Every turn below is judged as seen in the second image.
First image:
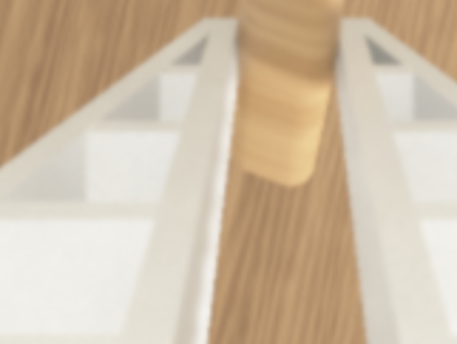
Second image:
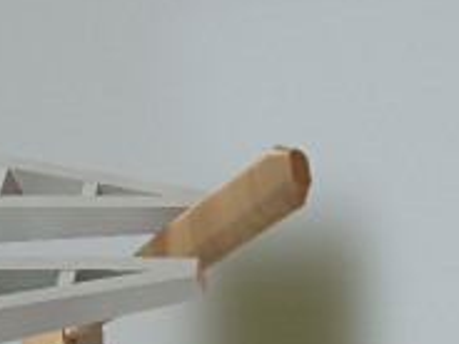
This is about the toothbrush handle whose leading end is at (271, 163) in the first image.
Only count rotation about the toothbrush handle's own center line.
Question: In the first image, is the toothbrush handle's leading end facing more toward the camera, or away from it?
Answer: Away

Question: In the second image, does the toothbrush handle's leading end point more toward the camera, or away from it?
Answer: Toward

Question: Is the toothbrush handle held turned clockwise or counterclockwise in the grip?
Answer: Counterclockwise
